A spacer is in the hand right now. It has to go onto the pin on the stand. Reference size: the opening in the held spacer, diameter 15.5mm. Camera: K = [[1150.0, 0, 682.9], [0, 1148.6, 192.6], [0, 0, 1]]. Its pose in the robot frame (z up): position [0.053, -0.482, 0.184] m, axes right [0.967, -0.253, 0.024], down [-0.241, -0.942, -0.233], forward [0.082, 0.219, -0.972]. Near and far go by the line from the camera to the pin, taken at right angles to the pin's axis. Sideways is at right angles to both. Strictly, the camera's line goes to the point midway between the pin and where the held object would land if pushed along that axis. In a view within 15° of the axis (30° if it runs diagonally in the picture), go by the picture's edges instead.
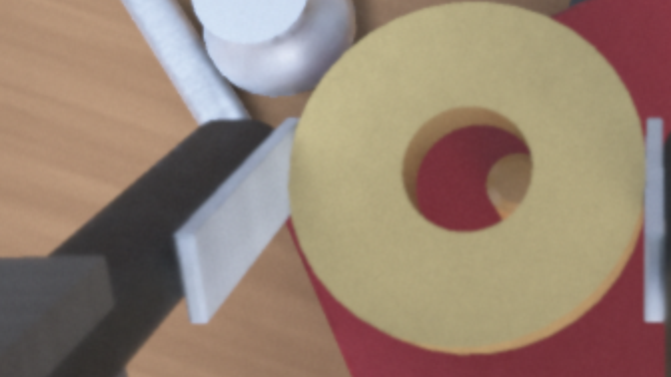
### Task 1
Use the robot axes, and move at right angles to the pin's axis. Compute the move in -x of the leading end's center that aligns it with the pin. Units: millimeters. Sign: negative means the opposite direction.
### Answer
-4.3
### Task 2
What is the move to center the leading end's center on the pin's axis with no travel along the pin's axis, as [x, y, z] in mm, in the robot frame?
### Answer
[4.3, 1.1, 0.0]
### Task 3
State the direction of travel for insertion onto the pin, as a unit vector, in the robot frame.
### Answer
[0.00, 0.00, -1.00]
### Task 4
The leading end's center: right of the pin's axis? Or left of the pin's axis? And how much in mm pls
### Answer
4.5 mm left
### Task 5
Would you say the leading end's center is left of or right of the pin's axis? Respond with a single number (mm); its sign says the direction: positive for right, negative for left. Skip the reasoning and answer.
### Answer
-4.5
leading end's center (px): (478, 183)
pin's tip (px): (517, 181)
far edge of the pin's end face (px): (507, 163)
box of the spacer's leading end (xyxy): [307, 25, 647, 353]
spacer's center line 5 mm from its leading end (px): (471, 173)
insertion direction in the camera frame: [-0.02, 0.23, 0.97]
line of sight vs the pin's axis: 15.5°
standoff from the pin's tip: 7.6 mm
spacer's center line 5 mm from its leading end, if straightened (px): (471, 173)
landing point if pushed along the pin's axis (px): (486, 197)
